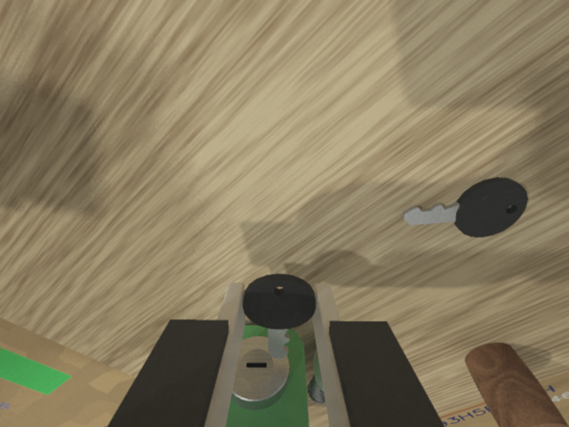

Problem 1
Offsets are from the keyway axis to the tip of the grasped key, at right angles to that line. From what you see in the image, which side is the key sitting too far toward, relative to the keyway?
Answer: The right
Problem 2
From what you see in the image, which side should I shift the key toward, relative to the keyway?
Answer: The left
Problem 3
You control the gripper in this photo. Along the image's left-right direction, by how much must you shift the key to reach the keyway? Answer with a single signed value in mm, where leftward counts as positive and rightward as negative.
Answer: +9.3 mm
